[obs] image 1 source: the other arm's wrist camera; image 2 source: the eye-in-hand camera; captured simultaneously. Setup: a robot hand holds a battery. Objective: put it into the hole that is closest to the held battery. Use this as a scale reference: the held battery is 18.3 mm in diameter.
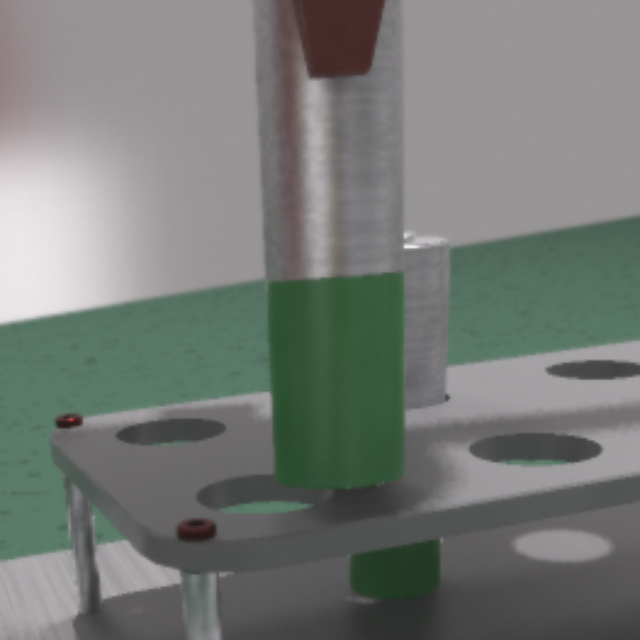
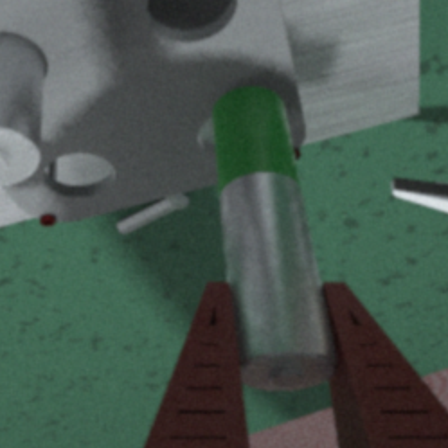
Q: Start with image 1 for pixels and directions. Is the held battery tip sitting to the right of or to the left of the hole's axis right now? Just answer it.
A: Right
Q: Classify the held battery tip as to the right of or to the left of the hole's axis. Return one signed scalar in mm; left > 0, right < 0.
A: -11
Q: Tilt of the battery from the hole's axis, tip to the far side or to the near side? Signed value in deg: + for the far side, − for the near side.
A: -6
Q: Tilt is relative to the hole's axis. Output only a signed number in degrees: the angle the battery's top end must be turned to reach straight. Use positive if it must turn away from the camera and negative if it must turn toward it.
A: -6
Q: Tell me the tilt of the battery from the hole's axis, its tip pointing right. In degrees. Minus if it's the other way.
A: 1
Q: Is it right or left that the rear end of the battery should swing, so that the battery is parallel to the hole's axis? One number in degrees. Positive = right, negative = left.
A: 1
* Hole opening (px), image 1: [265, 492]
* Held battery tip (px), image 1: [339, 478]
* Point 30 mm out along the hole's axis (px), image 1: [255, 270]
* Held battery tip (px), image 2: [247, 111]
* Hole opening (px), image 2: [234, 133]
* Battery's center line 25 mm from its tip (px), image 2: [259, 191]
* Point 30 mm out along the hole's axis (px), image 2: [258, 228]
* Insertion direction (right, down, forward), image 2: [-0.10, -0.70, 0.70]
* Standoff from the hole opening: 2 mm
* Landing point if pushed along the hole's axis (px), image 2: [246, 105]
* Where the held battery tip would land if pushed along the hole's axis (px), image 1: [339, 491]
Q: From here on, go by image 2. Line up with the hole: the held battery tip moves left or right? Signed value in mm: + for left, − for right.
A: 5
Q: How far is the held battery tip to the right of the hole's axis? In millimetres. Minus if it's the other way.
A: 5
